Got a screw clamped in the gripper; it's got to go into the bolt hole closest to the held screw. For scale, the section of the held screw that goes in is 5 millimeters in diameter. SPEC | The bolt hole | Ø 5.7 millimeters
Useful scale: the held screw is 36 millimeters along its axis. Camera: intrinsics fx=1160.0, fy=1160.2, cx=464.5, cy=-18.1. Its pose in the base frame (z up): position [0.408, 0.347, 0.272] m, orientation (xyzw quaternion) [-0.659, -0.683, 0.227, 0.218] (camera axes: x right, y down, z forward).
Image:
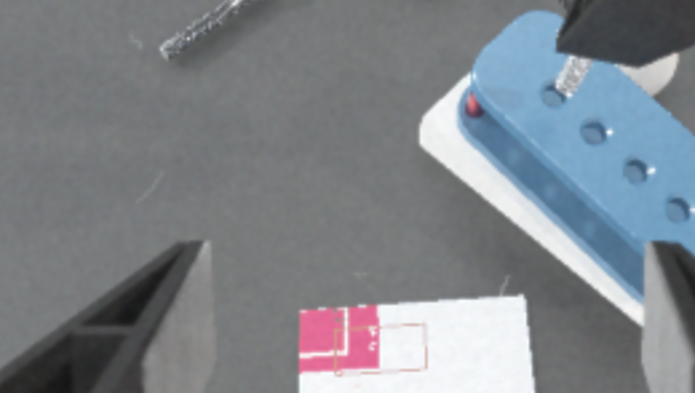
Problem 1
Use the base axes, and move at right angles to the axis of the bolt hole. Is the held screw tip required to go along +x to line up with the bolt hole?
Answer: No

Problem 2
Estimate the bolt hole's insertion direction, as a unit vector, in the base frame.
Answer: [-0.14, -0.17, -0.97]

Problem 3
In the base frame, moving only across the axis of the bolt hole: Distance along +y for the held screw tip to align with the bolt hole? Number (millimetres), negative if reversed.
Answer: 0.4

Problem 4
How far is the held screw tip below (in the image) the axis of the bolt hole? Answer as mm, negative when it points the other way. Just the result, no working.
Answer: 2.6

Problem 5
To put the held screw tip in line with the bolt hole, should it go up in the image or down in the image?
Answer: Up

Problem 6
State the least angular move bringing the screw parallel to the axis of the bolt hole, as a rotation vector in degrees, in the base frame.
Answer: [-1, 0, 0]

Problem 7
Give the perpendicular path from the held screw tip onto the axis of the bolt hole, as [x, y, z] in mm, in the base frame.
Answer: [-2.6, 0.4, 0.3]
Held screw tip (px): (566, 85)
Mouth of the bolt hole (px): (555, 94)
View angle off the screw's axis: 26.7 degrees
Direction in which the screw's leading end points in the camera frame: [-0.15, 0.46, 0.87]
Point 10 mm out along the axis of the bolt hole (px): (565, 77)
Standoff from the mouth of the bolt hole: 11.6 mm
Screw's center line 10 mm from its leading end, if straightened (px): (577, 67)
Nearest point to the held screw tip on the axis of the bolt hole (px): (567, 74)
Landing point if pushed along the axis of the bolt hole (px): (553, 104)
